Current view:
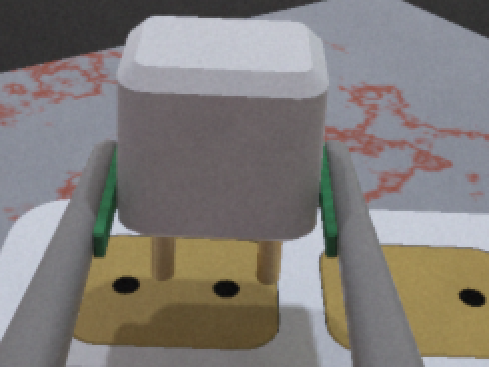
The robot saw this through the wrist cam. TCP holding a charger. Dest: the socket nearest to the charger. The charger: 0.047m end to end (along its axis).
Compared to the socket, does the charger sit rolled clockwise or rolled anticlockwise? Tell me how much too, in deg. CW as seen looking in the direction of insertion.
0 deg
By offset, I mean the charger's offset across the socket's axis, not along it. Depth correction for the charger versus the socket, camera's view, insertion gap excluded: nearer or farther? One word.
farther
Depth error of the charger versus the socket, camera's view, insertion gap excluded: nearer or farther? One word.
nearer
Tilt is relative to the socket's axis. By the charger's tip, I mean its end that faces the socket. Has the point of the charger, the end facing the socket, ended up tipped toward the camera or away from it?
Away from it
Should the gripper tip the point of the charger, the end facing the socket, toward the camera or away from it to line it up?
Toward the camera
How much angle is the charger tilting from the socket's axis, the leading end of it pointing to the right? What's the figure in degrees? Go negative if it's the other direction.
0
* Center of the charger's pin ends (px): (215, 276)
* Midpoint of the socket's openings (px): (176, 286)
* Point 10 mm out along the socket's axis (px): (177, 241)
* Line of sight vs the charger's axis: 48 deg
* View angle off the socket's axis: 51 deg
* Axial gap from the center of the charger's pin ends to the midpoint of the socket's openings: 7 mm
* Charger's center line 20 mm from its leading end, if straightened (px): (219, 178)
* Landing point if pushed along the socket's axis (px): (214, 306)
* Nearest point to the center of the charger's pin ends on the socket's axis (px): (177, 256)
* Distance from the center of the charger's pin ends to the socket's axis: 9 mm
